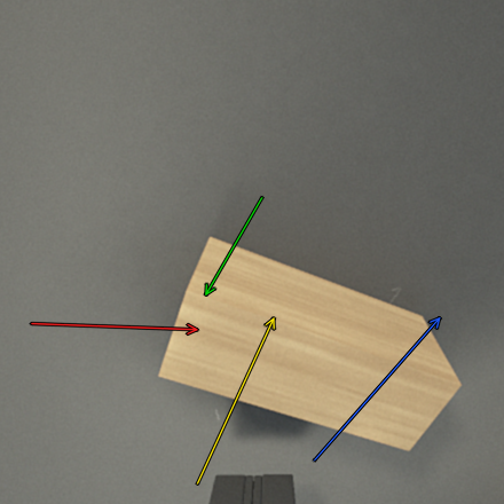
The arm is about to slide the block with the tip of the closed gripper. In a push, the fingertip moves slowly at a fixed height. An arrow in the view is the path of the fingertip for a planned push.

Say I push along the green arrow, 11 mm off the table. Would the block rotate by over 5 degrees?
Yes.
